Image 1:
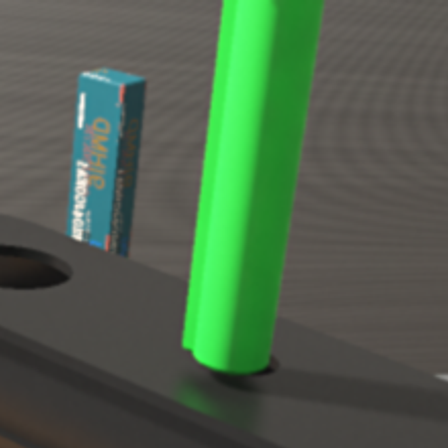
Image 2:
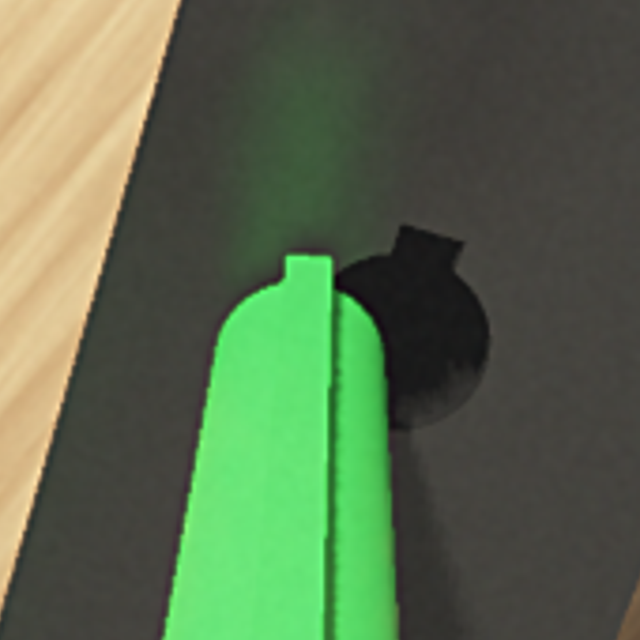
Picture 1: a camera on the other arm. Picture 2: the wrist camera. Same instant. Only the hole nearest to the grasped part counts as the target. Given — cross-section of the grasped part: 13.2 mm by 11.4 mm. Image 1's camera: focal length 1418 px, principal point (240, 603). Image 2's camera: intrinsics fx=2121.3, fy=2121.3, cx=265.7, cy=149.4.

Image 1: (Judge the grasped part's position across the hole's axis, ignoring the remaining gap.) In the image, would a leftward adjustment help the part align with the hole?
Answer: No
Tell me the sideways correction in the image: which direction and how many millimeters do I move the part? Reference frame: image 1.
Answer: Right, 1.2 mm
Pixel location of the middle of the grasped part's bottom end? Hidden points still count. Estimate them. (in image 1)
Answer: (230, 361)
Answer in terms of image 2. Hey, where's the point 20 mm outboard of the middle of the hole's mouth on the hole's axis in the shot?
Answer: (402, 456)
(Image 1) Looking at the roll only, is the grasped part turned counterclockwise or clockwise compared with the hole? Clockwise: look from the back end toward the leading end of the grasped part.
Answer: counterclockwise
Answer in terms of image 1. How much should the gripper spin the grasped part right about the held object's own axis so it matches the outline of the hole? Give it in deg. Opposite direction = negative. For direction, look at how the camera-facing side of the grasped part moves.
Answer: -12
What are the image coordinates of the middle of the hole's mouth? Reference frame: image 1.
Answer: (239, 359)
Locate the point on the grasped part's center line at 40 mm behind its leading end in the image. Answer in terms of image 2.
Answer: (282, 630)
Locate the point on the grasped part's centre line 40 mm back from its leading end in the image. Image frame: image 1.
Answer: (268, 90)
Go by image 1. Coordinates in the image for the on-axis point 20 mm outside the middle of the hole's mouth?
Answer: (257, 235)
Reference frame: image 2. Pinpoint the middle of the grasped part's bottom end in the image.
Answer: (299, 359)
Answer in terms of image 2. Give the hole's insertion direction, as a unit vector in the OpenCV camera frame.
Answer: [0.04, -0.25, 0.97]
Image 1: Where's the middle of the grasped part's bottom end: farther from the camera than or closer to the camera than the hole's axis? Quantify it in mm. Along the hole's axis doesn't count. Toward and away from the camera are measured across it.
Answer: closer, 6.4 mm
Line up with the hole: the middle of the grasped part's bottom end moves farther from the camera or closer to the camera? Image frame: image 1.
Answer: farther
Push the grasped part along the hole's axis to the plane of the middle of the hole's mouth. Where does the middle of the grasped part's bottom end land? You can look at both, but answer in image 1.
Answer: (228, 373)
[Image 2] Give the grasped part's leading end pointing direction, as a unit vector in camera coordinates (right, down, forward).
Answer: [0.04, -0.24, 0.97]
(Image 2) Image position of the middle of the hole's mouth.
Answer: (396, 343)
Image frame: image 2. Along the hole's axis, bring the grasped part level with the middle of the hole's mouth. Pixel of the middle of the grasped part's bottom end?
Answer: (300, 349)
